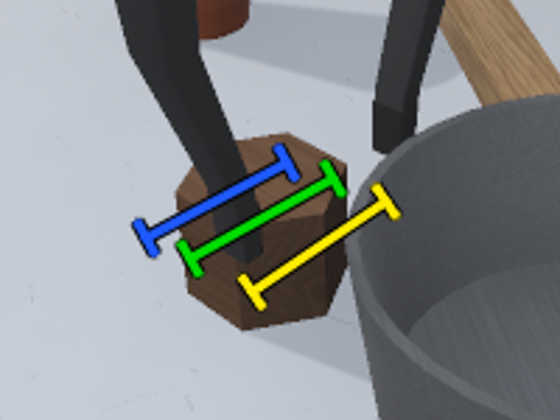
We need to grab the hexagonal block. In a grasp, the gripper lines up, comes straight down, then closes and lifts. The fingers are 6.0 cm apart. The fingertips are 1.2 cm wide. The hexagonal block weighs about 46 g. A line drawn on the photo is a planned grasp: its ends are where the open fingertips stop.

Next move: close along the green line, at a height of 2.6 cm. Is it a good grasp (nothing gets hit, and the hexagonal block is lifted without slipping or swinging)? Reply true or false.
true
